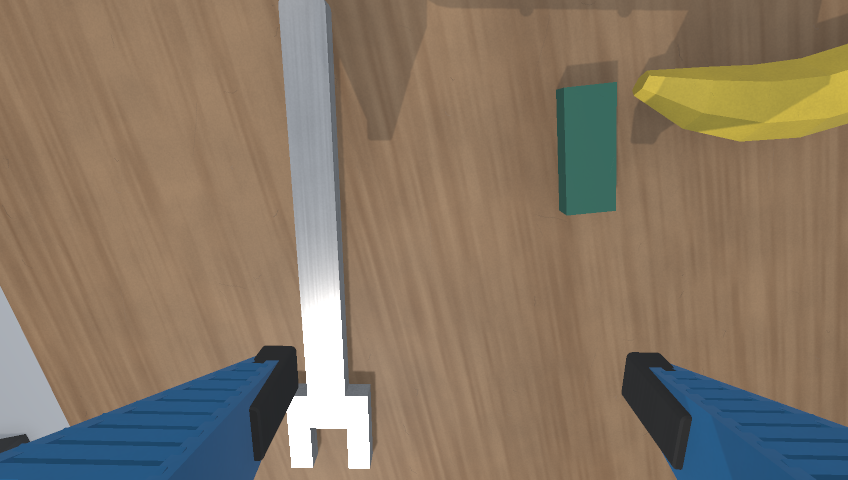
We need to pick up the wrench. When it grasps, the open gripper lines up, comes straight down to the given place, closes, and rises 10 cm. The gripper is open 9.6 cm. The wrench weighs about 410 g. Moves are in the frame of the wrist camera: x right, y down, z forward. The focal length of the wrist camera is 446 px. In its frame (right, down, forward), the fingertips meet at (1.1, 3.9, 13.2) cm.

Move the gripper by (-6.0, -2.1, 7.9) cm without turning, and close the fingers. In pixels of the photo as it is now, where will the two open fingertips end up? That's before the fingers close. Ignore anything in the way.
(219, 276) and (421, 279)

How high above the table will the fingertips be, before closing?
0.6 cm

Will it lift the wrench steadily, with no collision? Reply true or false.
true
